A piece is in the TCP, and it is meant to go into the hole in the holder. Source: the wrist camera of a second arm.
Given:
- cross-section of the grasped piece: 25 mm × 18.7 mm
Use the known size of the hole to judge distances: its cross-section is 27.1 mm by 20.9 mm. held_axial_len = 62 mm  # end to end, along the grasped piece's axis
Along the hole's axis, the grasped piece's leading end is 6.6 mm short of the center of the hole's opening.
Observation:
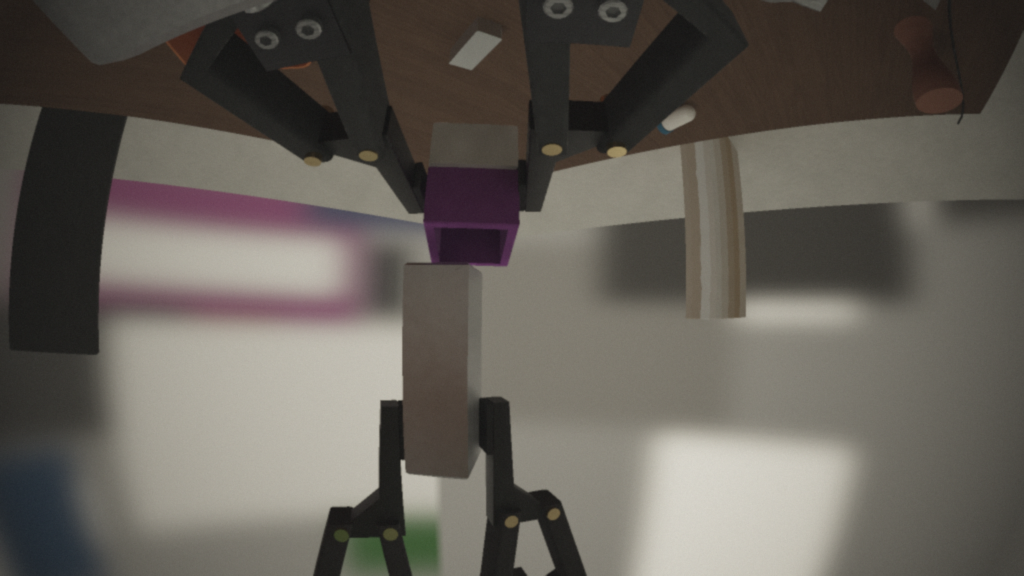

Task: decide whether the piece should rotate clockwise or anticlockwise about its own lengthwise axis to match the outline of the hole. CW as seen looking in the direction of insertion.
Clockwise
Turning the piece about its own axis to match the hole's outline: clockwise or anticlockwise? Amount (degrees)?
Clockwise, 11°
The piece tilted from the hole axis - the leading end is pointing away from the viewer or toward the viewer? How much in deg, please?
Toward, 14°
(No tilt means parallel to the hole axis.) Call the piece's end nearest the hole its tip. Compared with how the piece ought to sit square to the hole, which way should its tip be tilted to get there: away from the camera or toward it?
Away from the camera
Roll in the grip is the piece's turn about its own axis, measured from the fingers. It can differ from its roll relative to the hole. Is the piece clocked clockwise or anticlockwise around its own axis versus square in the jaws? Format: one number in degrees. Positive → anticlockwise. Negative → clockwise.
24
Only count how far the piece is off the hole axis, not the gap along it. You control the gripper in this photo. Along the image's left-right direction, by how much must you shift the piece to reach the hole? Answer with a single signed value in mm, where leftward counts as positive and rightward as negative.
-7.2 mm
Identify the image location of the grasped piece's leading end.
[446, 267]
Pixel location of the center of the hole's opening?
[470, 247]
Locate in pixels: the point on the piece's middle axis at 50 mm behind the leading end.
[445, 428]
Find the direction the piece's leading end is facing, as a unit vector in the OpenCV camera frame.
[0.01, -1.00, 0.07]
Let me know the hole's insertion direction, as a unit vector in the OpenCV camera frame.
[-0.01, -0.95, 0.30]
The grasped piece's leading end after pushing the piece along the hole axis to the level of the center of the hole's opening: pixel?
[447, 247]
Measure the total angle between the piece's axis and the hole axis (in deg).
14°
